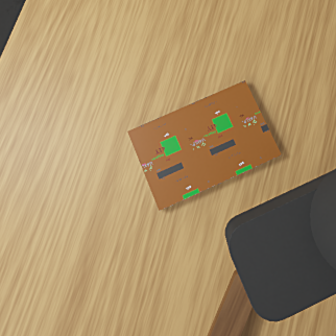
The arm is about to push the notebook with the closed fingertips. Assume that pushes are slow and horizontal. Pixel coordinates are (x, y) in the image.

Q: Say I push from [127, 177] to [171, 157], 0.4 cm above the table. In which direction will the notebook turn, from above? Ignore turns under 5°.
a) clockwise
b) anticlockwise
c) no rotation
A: c
